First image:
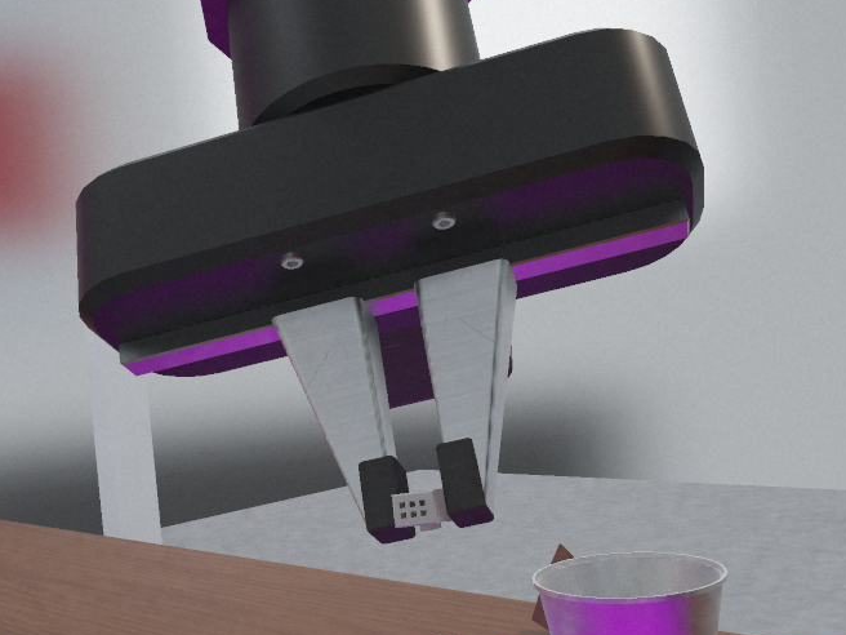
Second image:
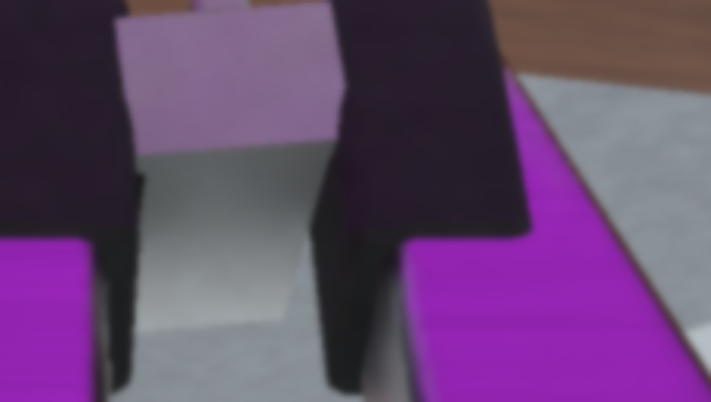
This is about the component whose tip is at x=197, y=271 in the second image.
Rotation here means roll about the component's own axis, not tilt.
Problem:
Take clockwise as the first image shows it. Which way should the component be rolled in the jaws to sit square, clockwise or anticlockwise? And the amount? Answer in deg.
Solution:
5 deg anticlockwise
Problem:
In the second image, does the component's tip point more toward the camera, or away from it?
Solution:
away
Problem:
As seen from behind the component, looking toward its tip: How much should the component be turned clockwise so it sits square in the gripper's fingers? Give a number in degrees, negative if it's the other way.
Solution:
5
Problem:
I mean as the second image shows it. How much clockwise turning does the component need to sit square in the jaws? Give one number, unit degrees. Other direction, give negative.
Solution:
5
